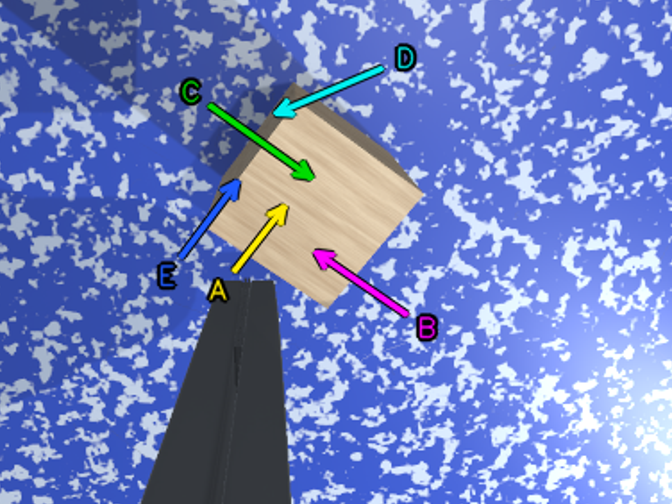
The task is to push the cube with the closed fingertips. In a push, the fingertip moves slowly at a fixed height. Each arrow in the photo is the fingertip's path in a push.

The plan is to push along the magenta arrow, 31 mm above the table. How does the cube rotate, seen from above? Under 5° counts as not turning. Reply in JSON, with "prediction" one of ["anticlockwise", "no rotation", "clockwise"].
{"prediction": "clockwise"}
